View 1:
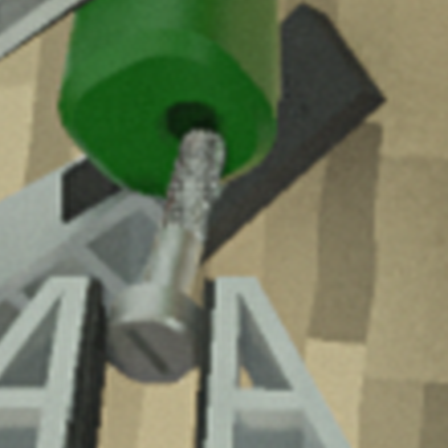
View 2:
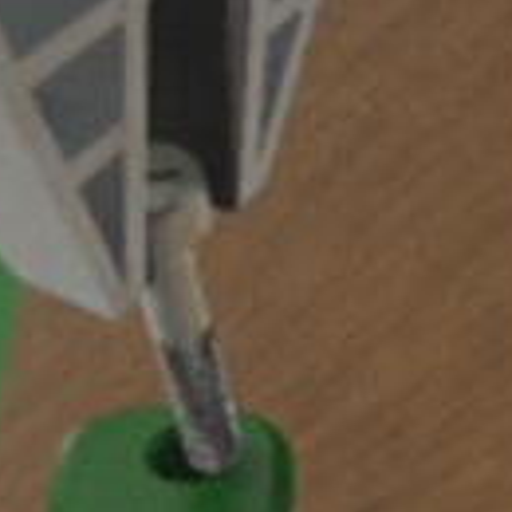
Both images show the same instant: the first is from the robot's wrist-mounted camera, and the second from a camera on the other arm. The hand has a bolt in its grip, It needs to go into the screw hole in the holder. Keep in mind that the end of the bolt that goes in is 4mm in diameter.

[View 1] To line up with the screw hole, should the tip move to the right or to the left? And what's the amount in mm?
left, 1.2 mm
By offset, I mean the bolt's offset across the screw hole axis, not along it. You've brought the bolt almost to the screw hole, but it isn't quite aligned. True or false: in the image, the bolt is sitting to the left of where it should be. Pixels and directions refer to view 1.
False
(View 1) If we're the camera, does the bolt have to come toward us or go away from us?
toward us
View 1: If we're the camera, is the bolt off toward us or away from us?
away from us
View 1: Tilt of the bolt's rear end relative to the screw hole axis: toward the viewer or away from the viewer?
toward
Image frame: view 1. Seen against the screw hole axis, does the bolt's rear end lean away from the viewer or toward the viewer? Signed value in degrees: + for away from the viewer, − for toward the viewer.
-3.3
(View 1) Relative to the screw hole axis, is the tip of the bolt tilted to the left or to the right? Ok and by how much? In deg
right, 6.8°
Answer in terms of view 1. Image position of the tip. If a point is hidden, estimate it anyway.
[204, 147]
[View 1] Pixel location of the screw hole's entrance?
[192, 127]
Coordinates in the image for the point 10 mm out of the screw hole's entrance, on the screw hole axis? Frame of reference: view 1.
[185, 205]
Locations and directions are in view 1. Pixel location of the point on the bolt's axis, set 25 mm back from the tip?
[151, 344]
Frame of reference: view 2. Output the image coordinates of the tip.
[214, 451]
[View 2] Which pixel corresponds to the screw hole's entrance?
[185, 452]
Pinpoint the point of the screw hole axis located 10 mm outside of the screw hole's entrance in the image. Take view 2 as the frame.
[174, 352]
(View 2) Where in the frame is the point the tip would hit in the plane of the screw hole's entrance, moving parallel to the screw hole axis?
[214, 454]
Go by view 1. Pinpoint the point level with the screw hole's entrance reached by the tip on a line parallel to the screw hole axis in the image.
[204, 144]
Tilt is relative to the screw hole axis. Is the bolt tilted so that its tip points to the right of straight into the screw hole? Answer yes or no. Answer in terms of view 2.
yes
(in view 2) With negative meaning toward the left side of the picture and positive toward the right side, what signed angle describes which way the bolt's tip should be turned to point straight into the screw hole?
-7.2°
